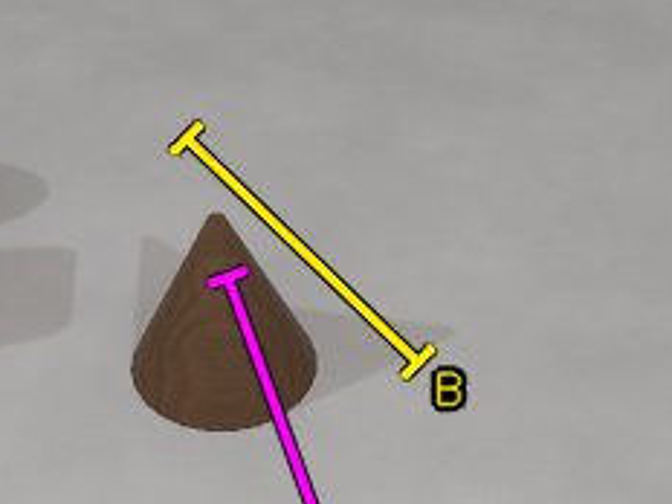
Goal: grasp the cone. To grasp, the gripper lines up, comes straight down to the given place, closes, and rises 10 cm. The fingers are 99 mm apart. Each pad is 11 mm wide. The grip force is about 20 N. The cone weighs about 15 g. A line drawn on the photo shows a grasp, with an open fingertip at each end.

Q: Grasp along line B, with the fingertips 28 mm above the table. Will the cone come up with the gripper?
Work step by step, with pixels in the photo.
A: Open fingertips: (186, 138) and (418, 362)
Way in: clear.
Between the pads: nothing. They close 6 mm to the side of it.
Answer: No.
